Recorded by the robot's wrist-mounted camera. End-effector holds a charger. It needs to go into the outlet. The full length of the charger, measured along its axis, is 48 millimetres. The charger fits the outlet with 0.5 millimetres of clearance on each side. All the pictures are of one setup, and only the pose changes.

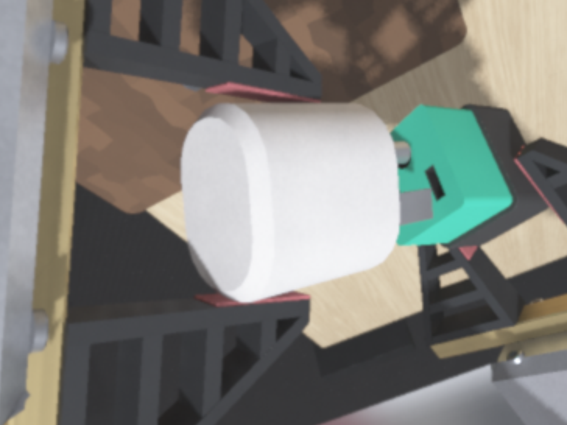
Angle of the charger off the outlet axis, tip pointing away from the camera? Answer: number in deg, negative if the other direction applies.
7
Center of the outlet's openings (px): x=410, y=176
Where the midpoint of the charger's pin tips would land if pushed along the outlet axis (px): x=436, y=179

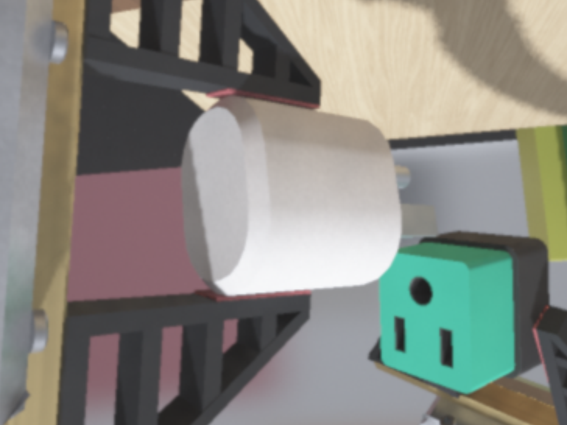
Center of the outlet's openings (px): x=421, y=317
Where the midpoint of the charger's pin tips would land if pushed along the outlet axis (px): x=412, y=203

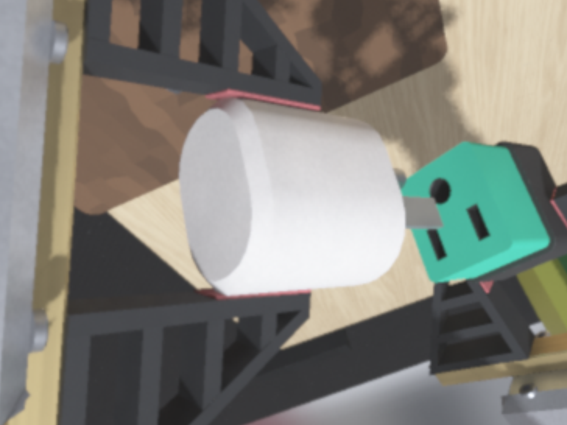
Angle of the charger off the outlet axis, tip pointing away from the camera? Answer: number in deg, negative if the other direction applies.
-1
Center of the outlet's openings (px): x=448, y=213
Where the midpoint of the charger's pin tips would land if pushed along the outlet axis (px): x=453, y=204

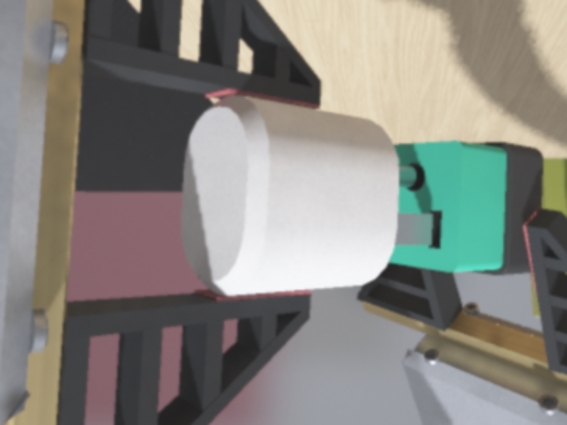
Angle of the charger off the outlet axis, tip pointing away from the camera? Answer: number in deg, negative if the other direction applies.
0
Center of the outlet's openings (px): x=412, y=203
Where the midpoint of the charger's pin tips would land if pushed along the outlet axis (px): x=412, y=203
